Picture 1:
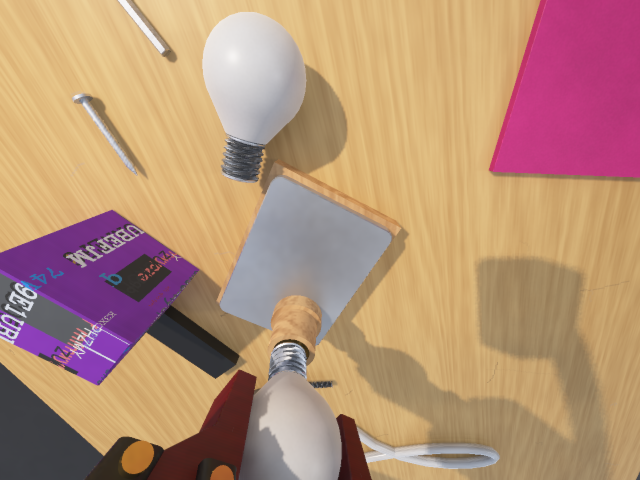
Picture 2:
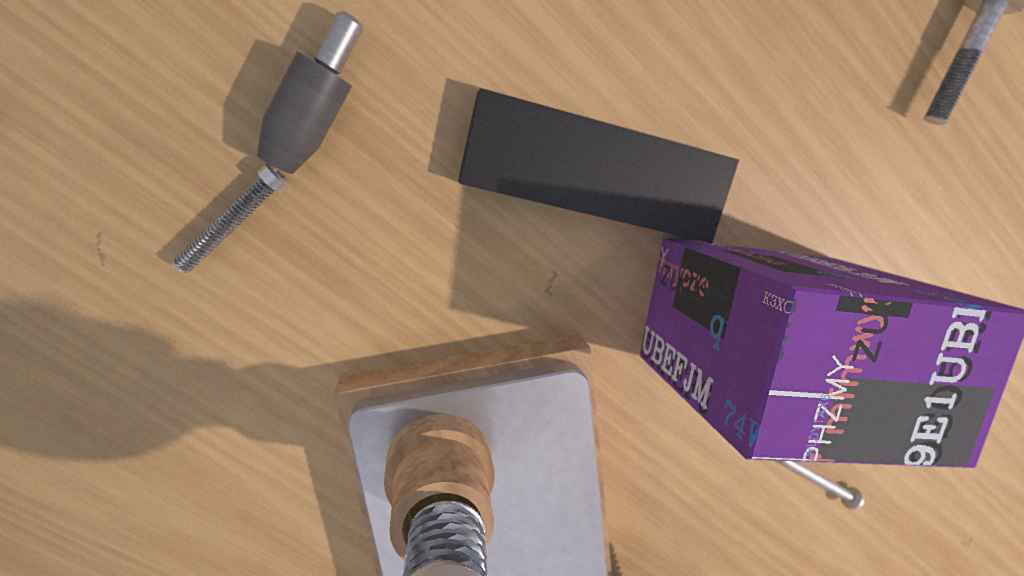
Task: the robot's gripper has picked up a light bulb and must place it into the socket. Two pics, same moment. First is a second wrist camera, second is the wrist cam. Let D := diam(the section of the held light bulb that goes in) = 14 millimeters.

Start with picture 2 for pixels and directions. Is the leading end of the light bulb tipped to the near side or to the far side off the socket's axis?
near side

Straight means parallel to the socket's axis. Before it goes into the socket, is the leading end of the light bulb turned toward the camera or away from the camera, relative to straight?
toward

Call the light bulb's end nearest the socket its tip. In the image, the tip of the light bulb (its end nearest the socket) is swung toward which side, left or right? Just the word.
right

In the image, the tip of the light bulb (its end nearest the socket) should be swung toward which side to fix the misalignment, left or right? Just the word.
left

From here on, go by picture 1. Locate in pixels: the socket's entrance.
x=291, y=352

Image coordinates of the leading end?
x=288, y=354

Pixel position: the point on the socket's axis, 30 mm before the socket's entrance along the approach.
x=276, y=438

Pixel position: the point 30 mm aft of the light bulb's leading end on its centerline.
x=285, y=437

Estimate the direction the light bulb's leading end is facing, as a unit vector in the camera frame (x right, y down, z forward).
[-0.09, -0.36, 0.93]

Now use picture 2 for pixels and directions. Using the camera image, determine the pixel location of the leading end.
x=447, y=528

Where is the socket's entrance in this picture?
x=442, y=527

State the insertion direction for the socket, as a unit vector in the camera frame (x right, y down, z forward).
[-0.16, -0.25, 0.96]

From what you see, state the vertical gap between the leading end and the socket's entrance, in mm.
1.0 mm

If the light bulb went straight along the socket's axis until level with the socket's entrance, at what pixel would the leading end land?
x=446, y=524

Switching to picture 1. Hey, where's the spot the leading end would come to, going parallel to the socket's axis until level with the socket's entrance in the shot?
x=288, y=352

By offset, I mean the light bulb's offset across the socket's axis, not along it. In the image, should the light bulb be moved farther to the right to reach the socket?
Yes
